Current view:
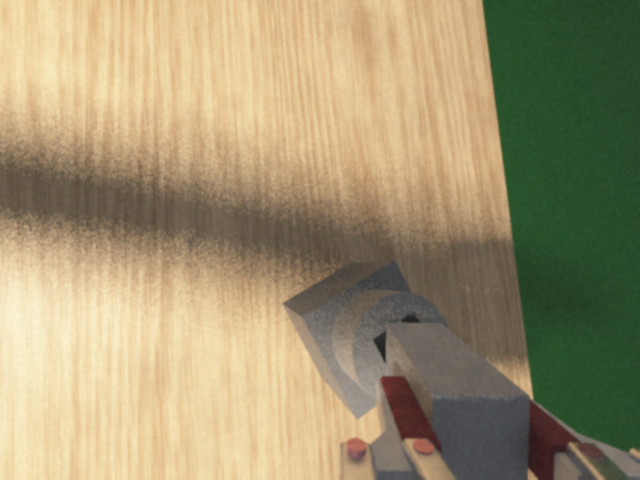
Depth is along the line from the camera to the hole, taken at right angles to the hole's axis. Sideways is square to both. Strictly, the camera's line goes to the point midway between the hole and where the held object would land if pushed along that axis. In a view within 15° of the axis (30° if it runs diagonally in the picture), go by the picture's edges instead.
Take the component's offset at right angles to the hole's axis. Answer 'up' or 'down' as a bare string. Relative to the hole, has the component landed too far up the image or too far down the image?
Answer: up
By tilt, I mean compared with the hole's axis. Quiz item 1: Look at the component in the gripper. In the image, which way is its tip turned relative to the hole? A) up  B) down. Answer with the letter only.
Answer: A
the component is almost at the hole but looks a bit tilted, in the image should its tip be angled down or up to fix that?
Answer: its tip should be angled down.
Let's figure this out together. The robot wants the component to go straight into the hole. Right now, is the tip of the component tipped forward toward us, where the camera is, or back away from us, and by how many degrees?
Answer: Back away from us, 13 degrees.
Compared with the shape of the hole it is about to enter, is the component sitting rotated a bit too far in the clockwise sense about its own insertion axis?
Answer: Yes
